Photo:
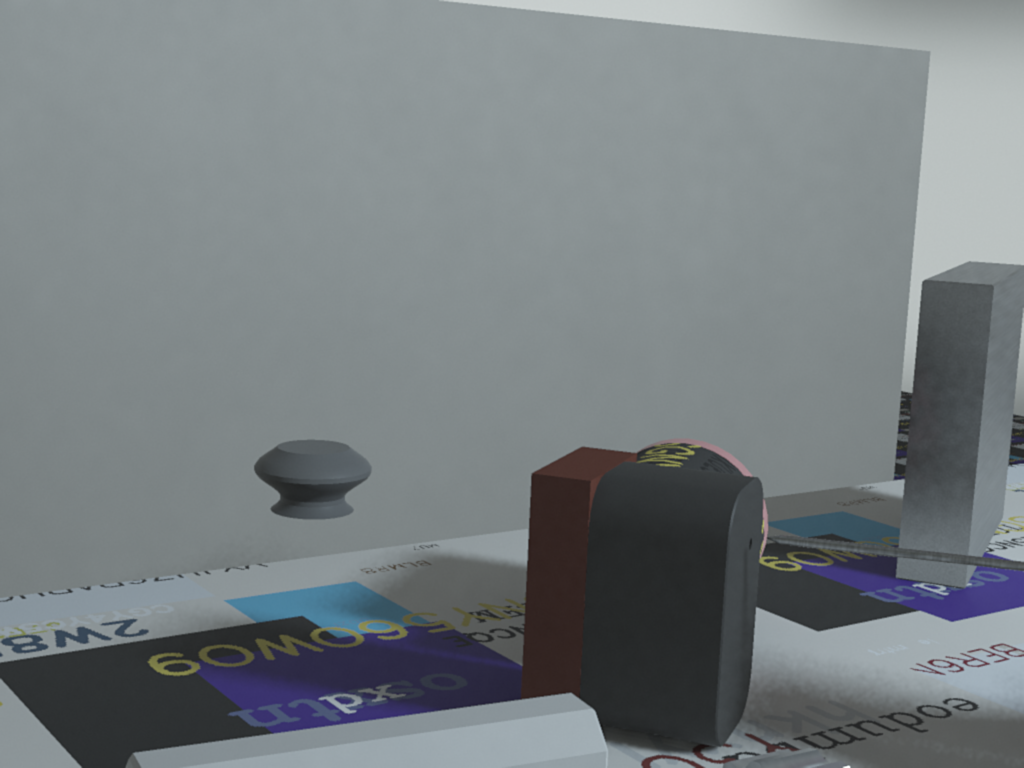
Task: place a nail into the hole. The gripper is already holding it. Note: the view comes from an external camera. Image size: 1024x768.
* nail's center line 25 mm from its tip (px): [888, 551]
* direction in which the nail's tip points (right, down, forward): [-0.98, -0.09, 0.19]
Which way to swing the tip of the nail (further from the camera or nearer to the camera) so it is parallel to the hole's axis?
further
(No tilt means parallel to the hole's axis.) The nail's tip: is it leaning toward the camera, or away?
toward
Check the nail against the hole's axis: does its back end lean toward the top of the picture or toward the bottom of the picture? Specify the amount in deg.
1 degree up
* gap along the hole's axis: 4 mm
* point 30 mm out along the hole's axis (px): [892, 564]
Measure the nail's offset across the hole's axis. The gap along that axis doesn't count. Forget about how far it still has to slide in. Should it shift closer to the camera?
No
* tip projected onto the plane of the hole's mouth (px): [746, 535]
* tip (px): [766, 537]
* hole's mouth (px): [750, 544]
